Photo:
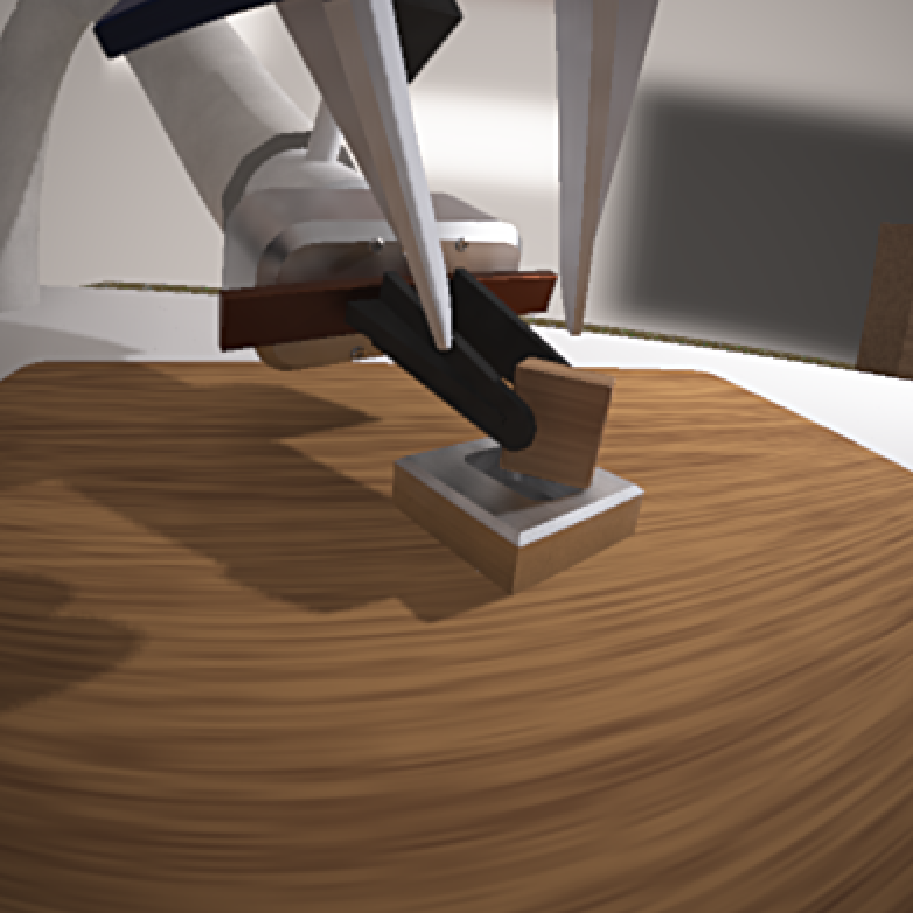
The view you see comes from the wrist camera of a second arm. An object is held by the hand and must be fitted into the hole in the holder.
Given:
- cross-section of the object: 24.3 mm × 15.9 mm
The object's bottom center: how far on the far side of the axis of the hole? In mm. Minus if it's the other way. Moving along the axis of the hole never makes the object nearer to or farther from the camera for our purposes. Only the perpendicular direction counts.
-0.5
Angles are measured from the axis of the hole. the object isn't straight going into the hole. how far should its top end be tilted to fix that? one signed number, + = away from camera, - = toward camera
-3.3°
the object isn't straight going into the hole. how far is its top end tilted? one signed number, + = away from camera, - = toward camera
+3.3°
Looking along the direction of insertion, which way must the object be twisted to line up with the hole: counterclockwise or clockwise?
clockwise
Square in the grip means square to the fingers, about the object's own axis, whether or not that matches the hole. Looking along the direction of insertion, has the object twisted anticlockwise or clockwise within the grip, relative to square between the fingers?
anticlockwise
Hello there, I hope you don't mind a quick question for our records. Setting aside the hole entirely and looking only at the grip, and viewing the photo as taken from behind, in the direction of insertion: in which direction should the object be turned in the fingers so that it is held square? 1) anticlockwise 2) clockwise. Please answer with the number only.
2
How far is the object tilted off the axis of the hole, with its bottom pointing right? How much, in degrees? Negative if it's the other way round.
-3.1
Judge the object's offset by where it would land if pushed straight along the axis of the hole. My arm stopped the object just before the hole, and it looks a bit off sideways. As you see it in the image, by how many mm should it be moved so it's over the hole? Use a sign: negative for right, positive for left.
+5.5 mm
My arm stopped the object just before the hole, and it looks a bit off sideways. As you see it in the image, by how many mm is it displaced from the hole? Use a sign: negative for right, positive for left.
-5.5 mm
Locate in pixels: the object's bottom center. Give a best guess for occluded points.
(548, 469)
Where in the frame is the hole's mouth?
(527, 469)
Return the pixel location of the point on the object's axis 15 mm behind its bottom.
(559, 416)
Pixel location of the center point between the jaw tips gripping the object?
(566, 428)
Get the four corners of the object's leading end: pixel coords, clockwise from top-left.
(512, 450), (595, 470), (588, 491), (497, 467)
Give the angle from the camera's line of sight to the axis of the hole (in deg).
65.7
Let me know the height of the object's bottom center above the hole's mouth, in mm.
1.1
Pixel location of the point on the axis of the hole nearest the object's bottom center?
(528, 465)
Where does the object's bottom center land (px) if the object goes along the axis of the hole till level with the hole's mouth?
(547, 473)
